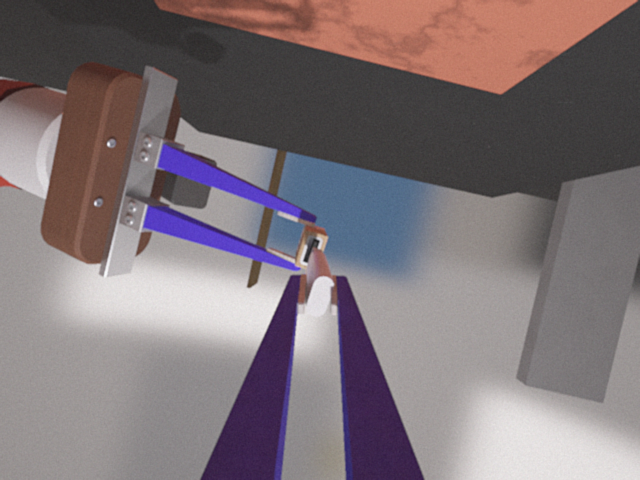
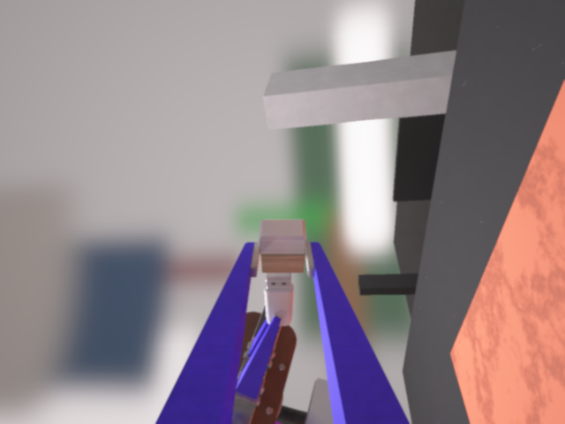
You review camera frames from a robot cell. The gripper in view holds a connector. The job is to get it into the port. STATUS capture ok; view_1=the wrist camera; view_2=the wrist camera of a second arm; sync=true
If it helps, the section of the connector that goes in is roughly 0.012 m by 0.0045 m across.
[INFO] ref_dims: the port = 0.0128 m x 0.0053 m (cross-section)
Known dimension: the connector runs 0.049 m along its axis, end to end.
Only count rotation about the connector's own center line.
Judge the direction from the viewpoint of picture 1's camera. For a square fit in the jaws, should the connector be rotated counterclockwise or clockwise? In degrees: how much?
16.4° counterclockwise
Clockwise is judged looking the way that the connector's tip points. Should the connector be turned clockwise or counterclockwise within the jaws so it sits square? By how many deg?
16.4° counterclockwise
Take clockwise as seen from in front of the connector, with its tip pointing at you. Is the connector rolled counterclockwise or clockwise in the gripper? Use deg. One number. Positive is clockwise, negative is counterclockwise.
-16.4
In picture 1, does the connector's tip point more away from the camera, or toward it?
Away
